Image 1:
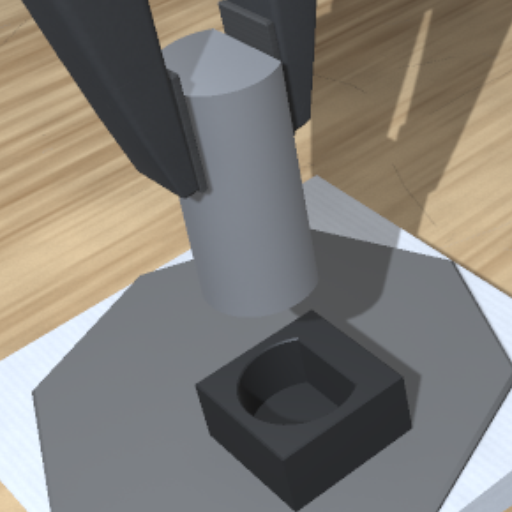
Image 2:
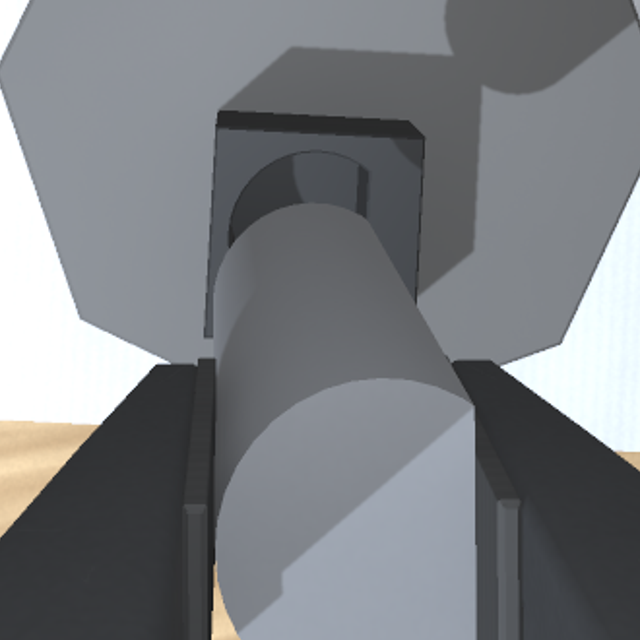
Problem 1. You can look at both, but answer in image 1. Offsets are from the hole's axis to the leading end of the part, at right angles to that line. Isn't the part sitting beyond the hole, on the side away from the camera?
No

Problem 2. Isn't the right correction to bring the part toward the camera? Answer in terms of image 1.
No

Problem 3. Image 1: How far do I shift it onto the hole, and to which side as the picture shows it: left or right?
2 mm to the right

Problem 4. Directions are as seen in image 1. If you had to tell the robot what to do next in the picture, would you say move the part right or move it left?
I'd say move it right.

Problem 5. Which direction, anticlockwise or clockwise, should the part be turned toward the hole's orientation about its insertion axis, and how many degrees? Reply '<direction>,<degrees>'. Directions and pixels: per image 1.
clockwise,4

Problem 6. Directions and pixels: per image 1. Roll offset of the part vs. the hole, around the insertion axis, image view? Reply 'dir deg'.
ccw 4

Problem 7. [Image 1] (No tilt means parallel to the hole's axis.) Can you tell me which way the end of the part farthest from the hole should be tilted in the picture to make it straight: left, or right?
Left
